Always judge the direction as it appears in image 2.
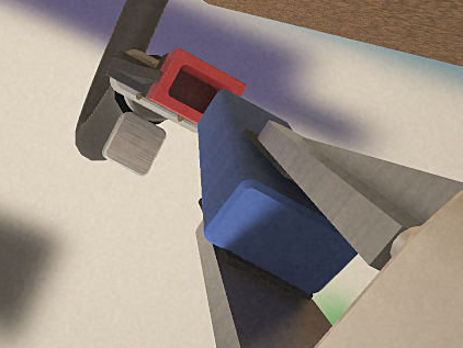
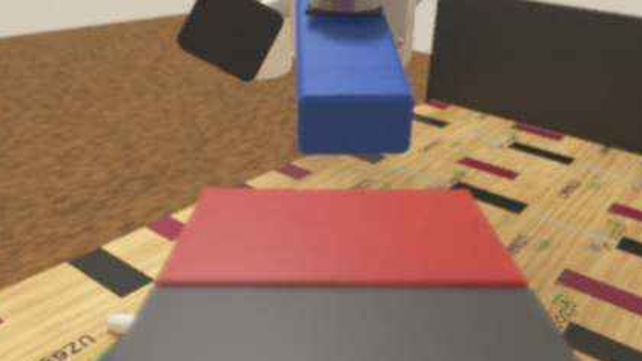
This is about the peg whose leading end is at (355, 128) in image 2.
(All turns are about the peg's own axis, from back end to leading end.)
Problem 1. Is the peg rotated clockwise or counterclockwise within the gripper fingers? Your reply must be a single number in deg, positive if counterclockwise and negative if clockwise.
0
